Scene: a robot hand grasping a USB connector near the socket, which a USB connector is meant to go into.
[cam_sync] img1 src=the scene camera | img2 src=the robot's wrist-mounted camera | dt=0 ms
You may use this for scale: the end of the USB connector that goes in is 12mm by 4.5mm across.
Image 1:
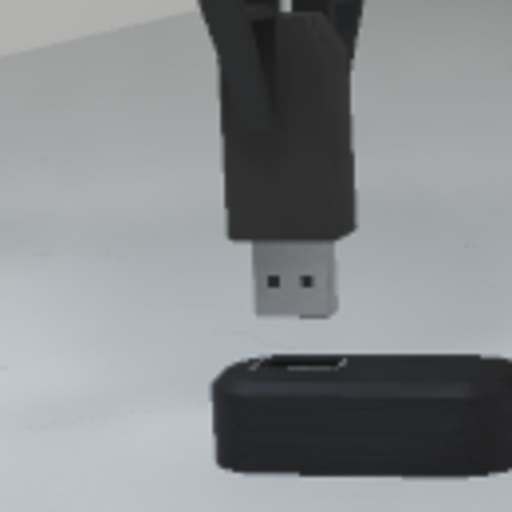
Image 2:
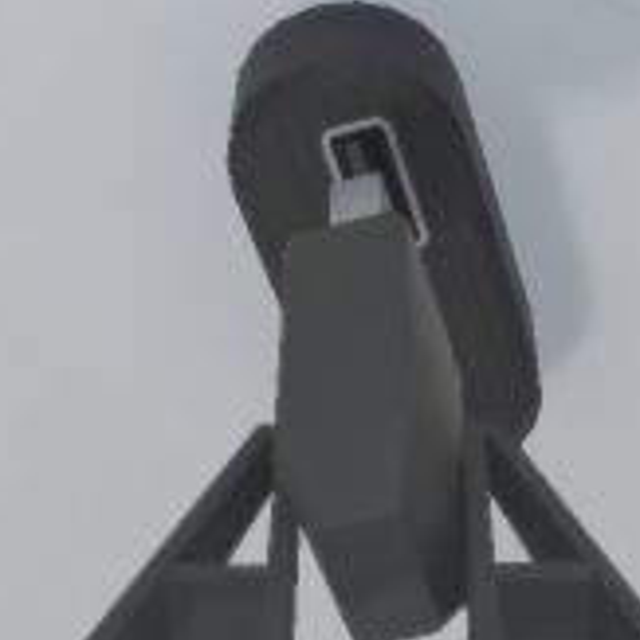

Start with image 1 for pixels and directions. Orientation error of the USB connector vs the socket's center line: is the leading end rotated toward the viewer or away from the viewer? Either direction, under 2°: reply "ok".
ok

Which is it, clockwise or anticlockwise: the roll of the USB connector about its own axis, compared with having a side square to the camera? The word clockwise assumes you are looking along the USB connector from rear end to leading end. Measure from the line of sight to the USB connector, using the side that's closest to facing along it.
clockwise

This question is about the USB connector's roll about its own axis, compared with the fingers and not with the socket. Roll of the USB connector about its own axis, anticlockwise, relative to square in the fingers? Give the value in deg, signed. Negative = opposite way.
+17
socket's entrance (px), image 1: [298, 364]
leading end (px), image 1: [296, 315]
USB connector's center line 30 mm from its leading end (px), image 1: [286, 118]
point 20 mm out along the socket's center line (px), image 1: [291, 233]
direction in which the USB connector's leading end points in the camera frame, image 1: [0.05, 1.00, 0.05]
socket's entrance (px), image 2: [375, 189]
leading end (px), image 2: [375, 234]
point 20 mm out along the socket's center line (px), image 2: [375, 311]
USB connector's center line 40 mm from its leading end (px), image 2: [377, 530]
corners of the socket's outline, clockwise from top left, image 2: [326, 137], [382, 122], [422, 240], [369, 253]
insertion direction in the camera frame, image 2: [-0.07, -0.63, 0.78]
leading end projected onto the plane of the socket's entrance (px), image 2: [375, 191]
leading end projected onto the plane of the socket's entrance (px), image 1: [299, 364]

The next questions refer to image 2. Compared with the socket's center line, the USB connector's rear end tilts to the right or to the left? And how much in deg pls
0°
